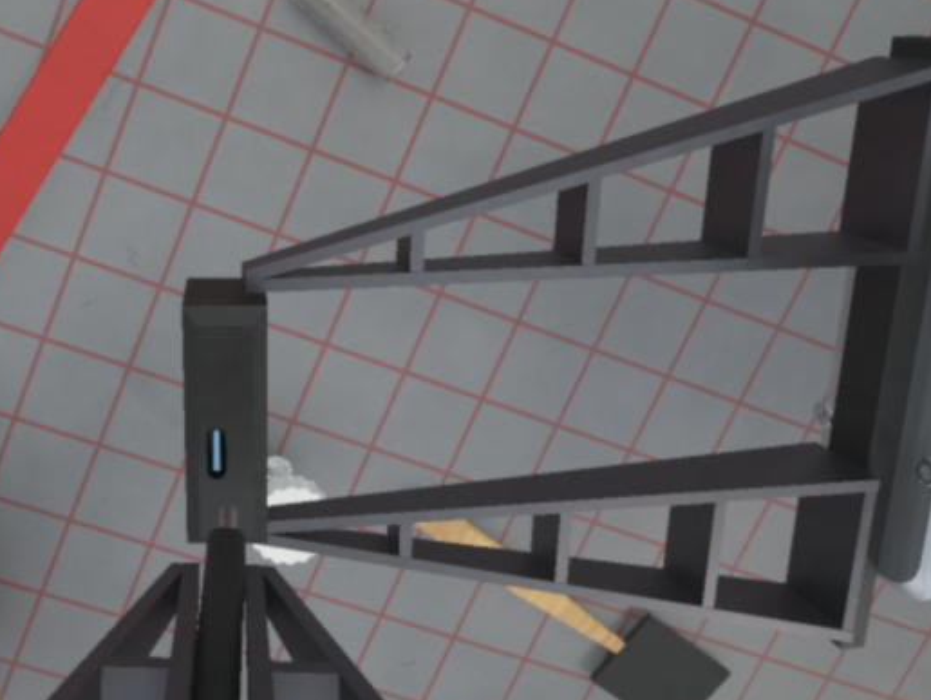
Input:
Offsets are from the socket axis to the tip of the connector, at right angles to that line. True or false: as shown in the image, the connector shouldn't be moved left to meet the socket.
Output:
False
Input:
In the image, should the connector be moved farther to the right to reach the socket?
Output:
No
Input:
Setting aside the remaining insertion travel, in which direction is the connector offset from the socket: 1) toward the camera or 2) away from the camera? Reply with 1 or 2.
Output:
2
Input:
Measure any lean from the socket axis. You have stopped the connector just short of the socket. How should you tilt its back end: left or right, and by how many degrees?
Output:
Right, 2°
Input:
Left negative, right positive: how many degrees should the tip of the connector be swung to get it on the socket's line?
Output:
-2°
